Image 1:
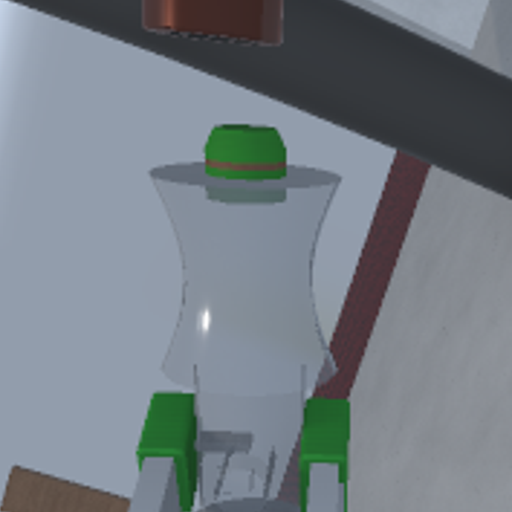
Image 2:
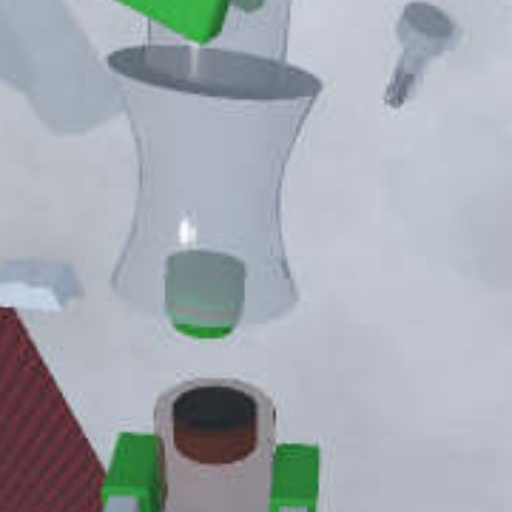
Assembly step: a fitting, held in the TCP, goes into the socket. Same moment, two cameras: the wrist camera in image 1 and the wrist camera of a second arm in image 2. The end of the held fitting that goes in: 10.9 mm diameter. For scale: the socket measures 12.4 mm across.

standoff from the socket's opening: 10.1 mm
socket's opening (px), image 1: (213, 38)

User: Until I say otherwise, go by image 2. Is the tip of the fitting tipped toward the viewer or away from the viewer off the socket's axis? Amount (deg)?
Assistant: toward, 2.4 degrees
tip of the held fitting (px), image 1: (245, 127)
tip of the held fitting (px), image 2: (203, 325)

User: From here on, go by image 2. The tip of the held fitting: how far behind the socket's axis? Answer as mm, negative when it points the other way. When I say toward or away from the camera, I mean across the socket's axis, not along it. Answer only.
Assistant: 5.5

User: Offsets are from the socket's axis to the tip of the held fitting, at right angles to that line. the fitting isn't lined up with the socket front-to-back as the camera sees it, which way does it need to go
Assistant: forward, toward the camera
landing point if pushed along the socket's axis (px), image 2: (204, 388)
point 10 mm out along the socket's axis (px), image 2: (213, 344)
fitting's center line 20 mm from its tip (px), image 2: (210, 178)
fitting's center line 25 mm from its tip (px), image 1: (248, 317)
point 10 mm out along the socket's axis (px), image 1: (210, 122)
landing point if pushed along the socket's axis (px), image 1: (249, 41)
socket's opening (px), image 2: (215, 407)

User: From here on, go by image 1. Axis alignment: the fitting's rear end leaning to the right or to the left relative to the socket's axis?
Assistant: right
